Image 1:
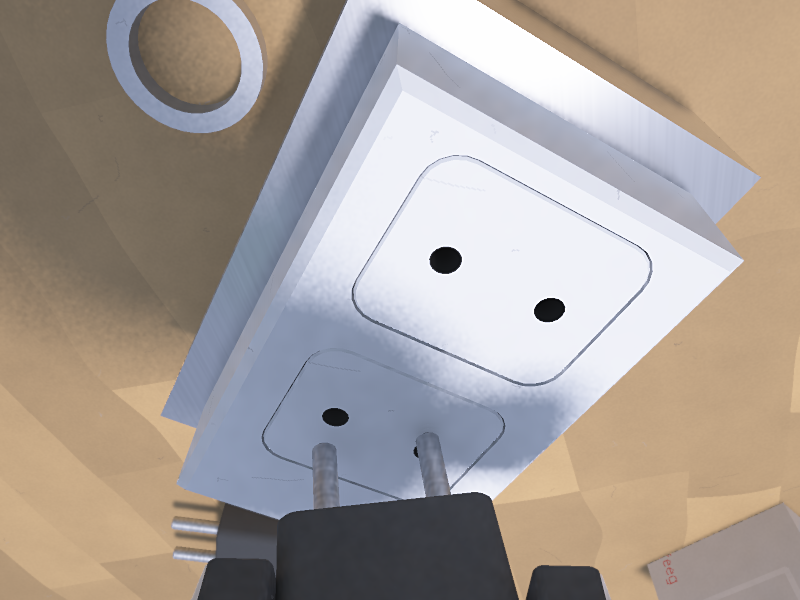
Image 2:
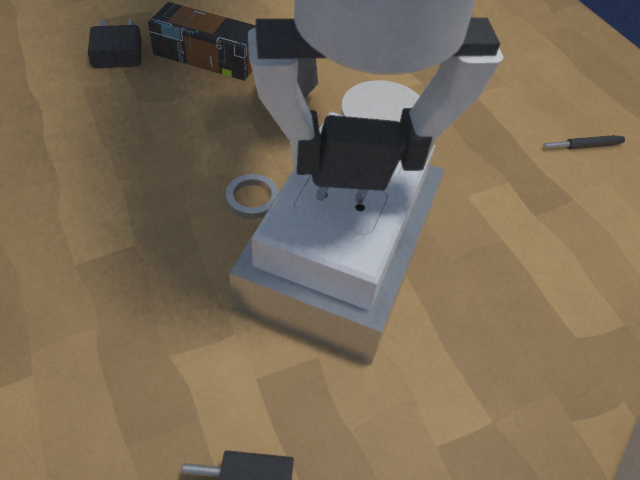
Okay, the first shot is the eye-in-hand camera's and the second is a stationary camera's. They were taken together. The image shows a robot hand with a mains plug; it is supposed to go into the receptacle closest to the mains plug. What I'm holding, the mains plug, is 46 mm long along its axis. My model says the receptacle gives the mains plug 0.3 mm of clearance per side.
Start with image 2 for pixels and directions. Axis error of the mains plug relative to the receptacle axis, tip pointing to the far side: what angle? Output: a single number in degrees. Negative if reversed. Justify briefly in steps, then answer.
If it were straight, the mains plug would be seen about 42° from end-on
It's seen about 41° from end-on
Its back end leans 42 - 41 = 1° to the near side, so its tip points to the far side
Answer: 1

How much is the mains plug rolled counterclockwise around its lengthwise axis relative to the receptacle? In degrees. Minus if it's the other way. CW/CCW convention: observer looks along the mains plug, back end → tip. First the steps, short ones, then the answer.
Across its tip, its midline runs from (315, 197) to (363, 200)
Matched to the receptacle, that would run from (317, 188) to (362, 209)
So it's rolled about 28° counterclockwise
Answer: 28

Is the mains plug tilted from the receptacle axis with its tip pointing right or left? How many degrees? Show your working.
Tip at (339, 198)
30 mm back along its center line: (356, 156)
If it were straight, that would be at (346, 152)
The difference has a component of 10.8 px right
At about 2.32 px/mm, that's 10.8 / 2.32 = 4.7 mm
Its back end leans asin(4.7 / 30) = 9° that way, so its tip points left
Answer: 9° left

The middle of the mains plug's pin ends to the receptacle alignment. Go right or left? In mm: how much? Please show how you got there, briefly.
Tip at (339, 198), receptacle at (341, 201)
Gap along the axis ≈ 1.8 mm
Pushed straight in, it lands at (339, 201)
Its miss has a component of 2.0 px left
Scale that way ≈ 2.12 px/mm
Offset = 2.0 / 2.12 = 0.9 mm
Answer: 0.9 mm right

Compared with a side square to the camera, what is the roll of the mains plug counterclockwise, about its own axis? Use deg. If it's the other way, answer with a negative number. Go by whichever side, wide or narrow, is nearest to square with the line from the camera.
24

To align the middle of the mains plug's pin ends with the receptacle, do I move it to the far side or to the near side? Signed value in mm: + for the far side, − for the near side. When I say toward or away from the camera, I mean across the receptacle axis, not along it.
0.5
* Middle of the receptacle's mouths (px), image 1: (381, 434)
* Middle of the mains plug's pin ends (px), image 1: (375, 442)
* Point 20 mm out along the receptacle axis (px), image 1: (377, 530)
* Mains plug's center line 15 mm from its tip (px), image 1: (385, 516)
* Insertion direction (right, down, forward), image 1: [0.02, -0.60, 0.80]
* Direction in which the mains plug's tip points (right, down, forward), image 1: [-0.12, -0.65, 0.75]
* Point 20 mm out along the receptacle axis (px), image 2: (345, 171)
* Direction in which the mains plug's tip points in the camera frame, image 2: [-0.21, 0.57, 0.80]
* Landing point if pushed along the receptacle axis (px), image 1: (376, 435)

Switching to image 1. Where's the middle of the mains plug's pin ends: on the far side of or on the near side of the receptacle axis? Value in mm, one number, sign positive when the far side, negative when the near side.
0.3
